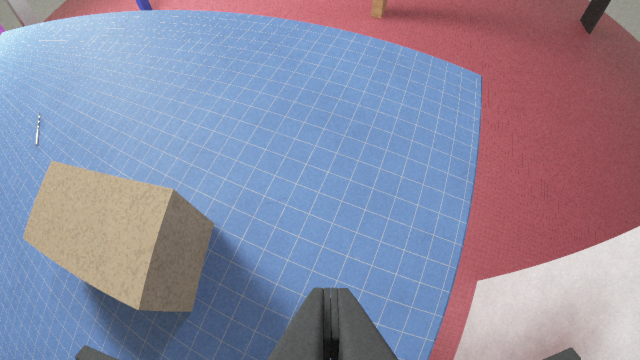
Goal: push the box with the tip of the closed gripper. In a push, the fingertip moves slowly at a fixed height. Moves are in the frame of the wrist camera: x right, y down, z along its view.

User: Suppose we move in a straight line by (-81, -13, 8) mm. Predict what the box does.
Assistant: It slides along with almost no turn.

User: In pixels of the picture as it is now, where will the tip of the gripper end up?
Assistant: (136, 245)
